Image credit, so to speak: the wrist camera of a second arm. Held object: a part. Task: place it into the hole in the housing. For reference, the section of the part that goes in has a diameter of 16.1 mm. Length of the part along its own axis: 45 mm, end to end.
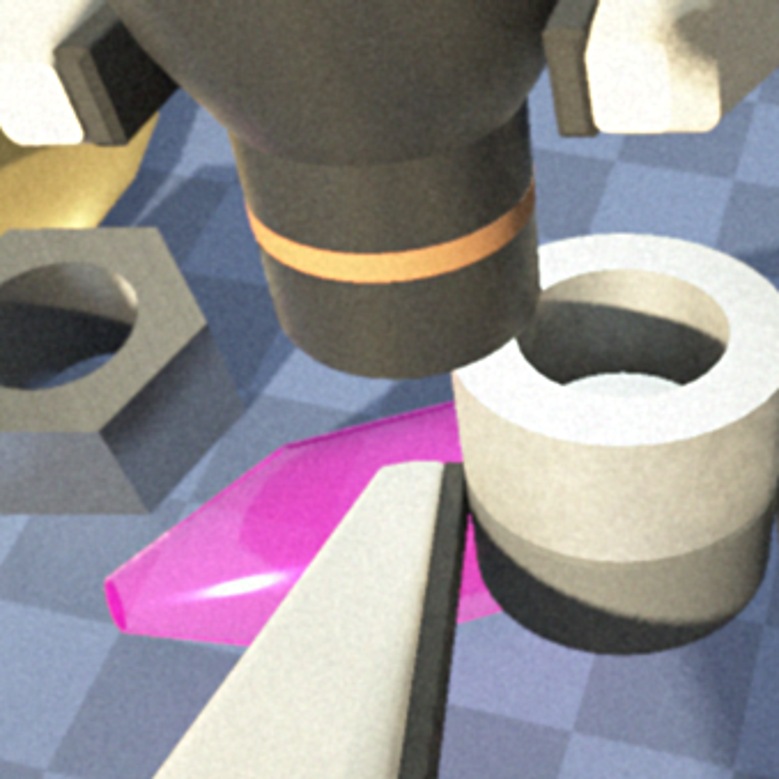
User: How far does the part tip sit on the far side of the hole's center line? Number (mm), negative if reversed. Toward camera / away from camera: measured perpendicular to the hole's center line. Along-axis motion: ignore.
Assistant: -11.3

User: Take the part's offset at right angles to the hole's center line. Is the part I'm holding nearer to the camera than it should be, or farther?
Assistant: It's nearer than it should be.

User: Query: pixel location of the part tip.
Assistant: [411, 301]

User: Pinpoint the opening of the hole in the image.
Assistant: [622, 329]

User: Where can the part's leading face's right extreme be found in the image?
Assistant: [535, 293]

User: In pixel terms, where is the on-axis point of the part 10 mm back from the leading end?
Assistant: [386, 150]

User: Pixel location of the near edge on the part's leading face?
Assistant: [408, 379]

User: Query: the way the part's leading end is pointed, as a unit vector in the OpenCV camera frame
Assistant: [0.01, 0.68, 0.73]

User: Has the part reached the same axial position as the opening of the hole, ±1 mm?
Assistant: No

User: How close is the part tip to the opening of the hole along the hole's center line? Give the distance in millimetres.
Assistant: 11.3 mm

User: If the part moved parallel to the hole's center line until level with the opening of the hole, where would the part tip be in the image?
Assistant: [432, 439]

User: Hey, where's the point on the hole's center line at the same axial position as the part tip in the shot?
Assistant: [622, 194]
